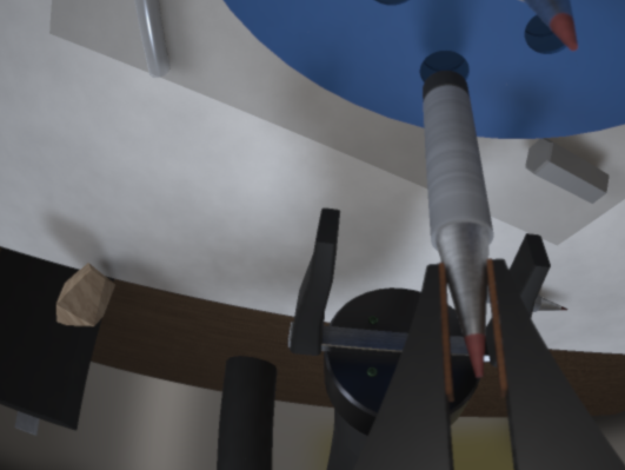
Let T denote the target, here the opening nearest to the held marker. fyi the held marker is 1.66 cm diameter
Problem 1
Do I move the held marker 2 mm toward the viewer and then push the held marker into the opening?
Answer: Not yet. That move goes the wrong way. Move the held marker 2 mm away from the viewer. Then push it straight in.
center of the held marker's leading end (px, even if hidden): (445, 87)
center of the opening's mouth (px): (444, 71)
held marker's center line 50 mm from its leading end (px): (456, 188)
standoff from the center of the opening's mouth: 14 mm
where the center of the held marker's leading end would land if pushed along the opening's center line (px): (444, 67)
